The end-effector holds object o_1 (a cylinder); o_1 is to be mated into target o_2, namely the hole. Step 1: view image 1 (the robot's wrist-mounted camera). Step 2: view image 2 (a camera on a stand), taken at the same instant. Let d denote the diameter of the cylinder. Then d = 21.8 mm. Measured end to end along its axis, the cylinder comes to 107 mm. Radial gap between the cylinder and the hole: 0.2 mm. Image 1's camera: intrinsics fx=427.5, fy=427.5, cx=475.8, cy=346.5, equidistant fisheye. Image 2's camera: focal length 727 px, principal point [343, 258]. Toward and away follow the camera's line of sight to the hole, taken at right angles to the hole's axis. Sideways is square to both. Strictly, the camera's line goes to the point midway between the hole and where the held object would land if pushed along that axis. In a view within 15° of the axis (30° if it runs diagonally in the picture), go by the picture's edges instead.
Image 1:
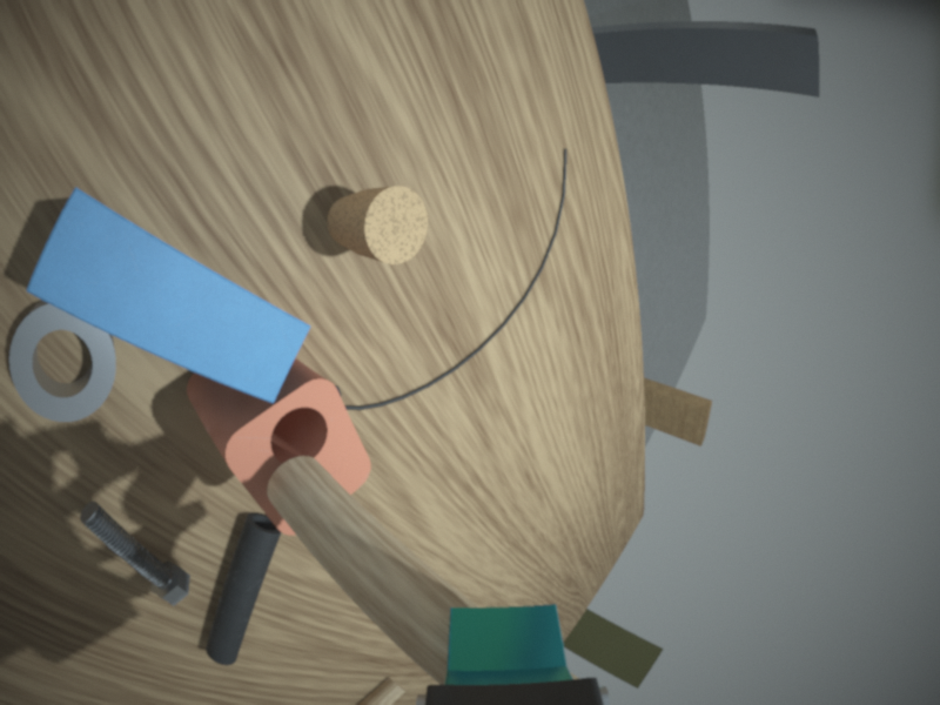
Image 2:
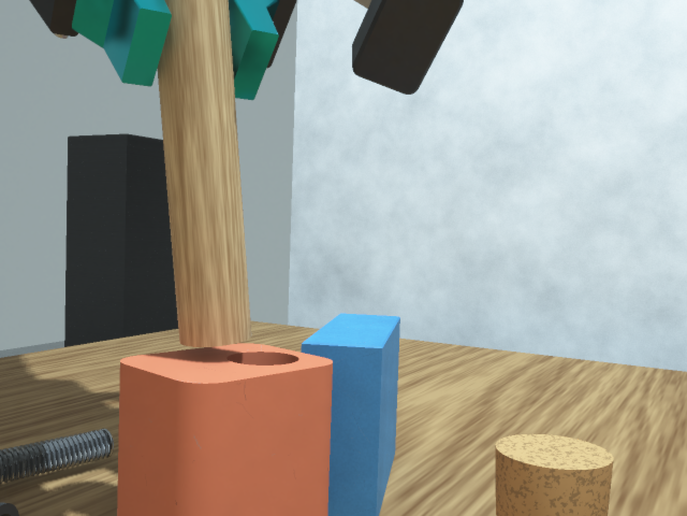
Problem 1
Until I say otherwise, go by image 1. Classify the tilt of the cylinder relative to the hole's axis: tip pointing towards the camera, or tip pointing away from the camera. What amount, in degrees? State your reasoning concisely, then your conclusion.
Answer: If it were straight, the cylinder would be seen about 42° from end-on
It's seen about 48° from end-on
Its back end leans 48 - 42 = 6° away from the camera, so its tip points towards the camera
Final answer: 6° towards
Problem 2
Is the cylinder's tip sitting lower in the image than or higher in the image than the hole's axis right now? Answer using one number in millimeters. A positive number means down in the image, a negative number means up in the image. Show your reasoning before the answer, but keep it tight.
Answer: Tip at [295, 483], hole at [299, 437]
Gap along the axis ≈ 5.6 mm
Pushed straight in, it lands at [288, 475]
Its miss has a component of 34.3 px down in the image
Scale that way ≈ 2.84 px/mm
Offset = 34.3 / 2.84 = 12.1 mm
Final answer: +12.1
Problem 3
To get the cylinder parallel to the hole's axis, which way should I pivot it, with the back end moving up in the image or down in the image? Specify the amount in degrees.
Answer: 2° up
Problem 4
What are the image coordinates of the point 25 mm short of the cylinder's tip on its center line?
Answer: [336, 529]
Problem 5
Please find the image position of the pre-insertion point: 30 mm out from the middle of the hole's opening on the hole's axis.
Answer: [347, 481]
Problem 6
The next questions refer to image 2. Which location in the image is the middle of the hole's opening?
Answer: [263, 358]
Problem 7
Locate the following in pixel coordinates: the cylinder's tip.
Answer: [215, 338]
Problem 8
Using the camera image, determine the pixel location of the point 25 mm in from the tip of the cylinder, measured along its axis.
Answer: [209, 257]
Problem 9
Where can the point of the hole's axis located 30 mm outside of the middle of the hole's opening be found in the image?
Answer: [265, 260]
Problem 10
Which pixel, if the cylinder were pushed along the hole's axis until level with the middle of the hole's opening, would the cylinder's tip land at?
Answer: [215, 356]
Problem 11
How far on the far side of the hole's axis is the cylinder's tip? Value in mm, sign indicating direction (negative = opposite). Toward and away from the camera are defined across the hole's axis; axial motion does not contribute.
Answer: +2.1
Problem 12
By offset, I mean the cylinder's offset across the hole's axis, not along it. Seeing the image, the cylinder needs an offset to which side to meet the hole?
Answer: The right
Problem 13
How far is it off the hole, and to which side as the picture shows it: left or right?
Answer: 14.5 mm to the left
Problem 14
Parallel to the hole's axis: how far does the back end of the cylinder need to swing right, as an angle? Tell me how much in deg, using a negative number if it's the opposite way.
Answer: +6
